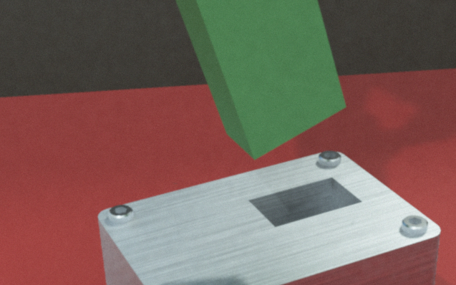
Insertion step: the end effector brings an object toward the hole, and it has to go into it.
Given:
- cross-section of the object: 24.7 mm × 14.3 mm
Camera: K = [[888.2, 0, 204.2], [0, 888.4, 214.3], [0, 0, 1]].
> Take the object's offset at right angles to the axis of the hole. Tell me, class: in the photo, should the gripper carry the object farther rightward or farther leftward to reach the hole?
It should carry it farther rightward.
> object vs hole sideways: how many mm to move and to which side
5 mm, right
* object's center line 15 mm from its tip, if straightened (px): (285, 59)
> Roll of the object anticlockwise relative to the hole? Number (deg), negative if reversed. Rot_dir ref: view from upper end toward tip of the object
0
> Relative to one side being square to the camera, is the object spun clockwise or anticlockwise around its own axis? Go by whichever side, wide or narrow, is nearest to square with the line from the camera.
anticlockwise
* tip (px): (285, 120)
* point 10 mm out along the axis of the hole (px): (305, 166)
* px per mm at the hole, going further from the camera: 2.0
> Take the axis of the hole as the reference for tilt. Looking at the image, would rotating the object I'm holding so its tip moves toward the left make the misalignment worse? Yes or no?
No
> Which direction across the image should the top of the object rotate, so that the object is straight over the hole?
Right
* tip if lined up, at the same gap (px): (306, 103)
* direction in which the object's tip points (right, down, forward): [0.31, 0.73, 0.61]
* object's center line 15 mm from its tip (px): (267, 67)
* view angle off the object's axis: 56°
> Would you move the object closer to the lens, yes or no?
No
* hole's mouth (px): (304, 201)
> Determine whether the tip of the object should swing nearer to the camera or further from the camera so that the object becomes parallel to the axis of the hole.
nearer
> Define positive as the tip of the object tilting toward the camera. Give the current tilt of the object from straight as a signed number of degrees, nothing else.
-10
